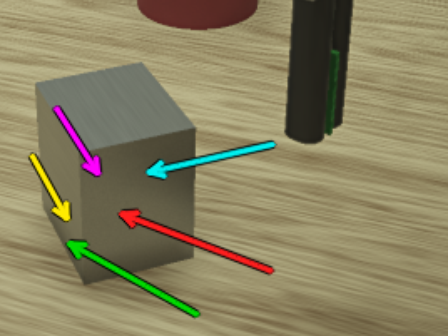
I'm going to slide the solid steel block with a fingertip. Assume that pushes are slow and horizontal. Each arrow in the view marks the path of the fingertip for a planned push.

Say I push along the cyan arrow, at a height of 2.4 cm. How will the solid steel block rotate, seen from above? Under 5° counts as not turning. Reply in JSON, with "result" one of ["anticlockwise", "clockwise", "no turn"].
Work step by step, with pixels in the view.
The push goes from [272, 144] to [149, 172].
In the view, it goes mostly left.
The center of mass is at [114, 169]. Projected to the push's height, it's at [114, 180].
The push's line passes through the center of mass.
Pushing left, through the center of mass, slides it with almost no turn.
Answer: {"result": "no turn"}
